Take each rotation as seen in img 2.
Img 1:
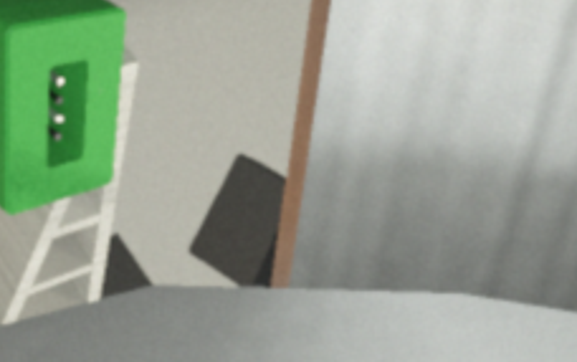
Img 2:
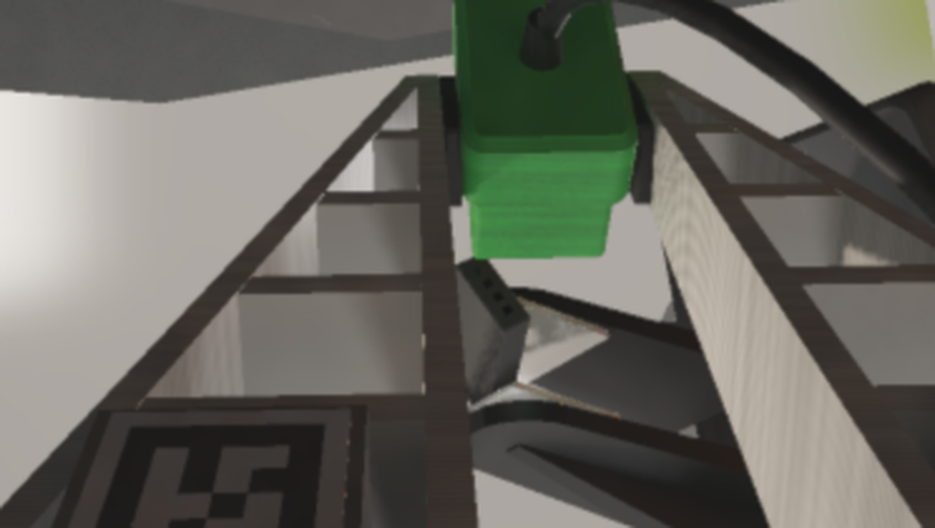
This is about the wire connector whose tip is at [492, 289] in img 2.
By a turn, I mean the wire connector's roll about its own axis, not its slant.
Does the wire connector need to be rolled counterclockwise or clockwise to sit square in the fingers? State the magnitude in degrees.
clockwise, 30°
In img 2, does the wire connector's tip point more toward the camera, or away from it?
toward
